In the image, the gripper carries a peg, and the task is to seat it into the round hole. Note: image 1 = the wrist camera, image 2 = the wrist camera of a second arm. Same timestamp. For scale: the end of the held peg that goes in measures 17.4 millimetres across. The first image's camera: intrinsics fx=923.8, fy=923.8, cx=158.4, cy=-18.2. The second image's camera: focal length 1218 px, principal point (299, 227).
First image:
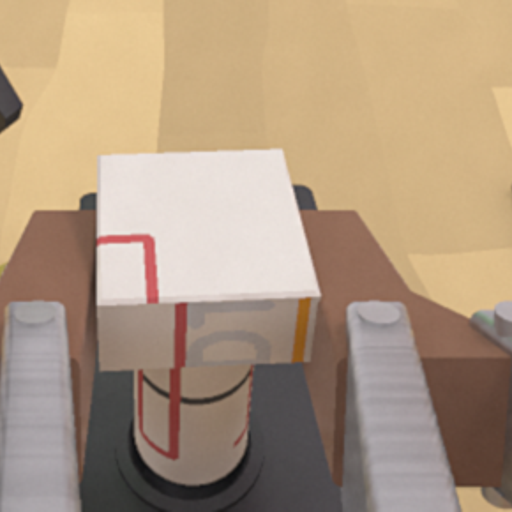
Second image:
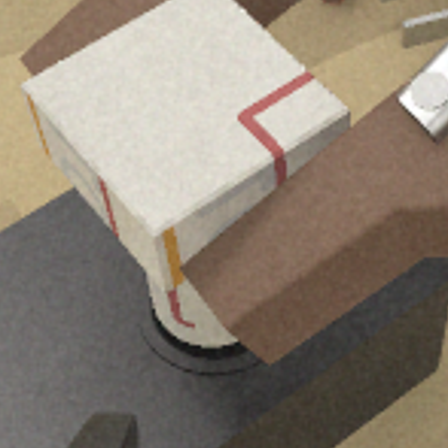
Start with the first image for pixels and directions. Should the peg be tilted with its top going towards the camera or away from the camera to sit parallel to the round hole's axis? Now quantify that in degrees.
0 degrees
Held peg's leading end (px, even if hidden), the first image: (190, 434)
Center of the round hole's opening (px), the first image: (189, 439)
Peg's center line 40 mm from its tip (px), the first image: (197, 248)
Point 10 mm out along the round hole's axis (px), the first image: (190, 398)
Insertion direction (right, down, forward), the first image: [0.00, 0.86, 0.50]
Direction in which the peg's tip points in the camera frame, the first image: [-0.01, 0.87, 0.50]
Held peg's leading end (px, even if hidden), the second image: (214, 295)
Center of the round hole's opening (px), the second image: (216, 300)
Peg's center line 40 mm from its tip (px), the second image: (187, 126)
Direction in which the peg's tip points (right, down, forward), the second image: [0.02, 0.54, 0.84]
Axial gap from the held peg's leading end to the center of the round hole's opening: 1 mm
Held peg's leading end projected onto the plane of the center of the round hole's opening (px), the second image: (214, 299)
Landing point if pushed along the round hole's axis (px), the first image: (190, 438)
